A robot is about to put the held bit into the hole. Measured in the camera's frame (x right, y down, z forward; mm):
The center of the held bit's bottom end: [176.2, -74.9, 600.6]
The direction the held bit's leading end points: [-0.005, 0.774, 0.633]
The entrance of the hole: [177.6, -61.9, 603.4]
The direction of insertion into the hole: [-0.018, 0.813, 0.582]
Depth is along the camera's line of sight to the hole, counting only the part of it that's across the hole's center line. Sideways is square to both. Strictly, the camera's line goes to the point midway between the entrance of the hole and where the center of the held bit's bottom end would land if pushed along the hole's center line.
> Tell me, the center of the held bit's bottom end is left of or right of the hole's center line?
left
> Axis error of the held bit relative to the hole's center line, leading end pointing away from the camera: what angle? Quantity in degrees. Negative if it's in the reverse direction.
4
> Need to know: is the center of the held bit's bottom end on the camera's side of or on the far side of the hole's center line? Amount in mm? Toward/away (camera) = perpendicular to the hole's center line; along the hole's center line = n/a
4.5 mm to the far side
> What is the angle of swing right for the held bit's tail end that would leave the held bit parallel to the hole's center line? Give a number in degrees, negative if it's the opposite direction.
-1
